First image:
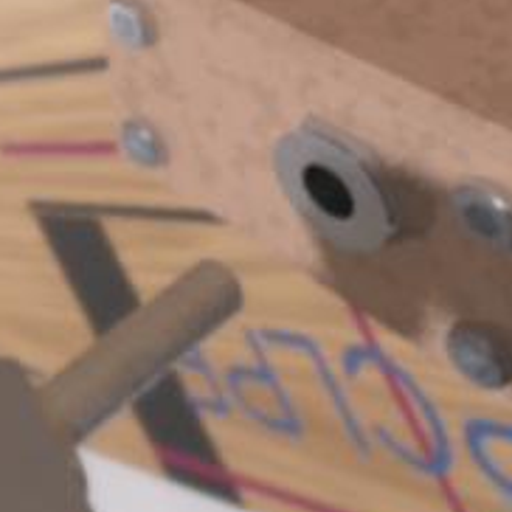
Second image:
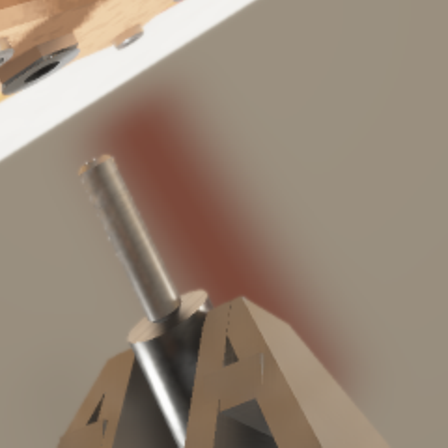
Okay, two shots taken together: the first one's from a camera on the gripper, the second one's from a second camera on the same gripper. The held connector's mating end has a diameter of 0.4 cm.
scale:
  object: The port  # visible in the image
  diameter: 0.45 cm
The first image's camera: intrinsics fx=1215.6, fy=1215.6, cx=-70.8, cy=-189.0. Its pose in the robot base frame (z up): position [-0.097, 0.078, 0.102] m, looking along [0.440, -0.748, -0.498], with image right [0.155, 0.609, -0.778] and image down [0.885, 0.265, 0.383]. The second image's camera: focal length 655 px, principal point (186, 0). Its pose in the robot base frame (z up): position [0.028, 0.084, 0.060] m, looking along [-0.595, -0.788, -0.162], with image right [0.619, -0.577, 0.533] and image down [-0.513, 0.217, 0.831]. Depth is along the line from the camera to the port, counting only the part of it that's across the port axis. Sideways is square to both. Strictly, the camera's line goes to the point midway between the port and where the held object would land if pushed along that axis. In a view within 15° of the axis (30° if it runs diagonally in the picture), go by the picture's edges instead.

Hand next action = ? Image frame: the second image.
Tilt the held connector's tail end 5° to the right and 4° nearer to the camera, pivoting on its leading end. Then slide it straight in.
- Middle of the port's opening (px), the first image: (328, 191)
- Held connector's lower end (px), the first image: (225, 281)
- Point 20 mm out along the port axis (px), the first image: (136, 359)
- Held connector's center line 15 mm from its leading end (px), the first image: (67, 408)
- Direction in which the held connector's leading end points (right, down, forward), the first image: [0.78, -0.30, 0.56]
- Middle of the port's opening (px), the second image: (41, 71)
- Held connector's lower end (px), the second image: (92, 160)
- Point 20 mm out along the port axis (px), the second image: (134, 230)
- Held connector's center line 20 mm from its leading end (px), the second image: (176, 333)
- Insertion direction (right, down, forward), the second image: [-0.53, -0.83, 0.16]
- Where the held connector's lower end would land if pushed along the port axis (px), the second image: (41, 72)
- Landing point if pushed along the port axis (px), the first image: (328, 190)
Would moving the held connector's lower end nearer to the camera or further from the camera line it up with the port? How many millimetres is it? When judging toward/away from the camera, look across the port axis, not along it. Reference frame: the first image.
Further, 0.1 mm
